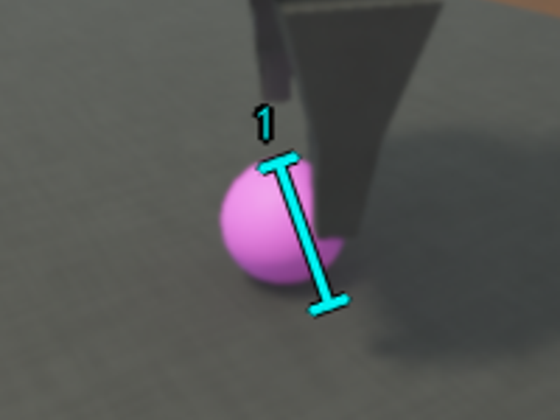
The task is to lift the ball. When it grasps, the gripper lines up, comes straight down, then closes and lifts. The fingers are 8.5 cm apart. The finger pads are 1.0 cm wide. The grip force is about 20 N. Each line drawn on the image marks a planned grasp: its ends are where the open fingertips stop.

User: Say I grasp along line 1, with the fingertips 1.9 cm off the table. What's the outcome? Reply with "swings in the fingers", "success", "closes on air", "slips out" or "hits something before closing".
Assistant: success
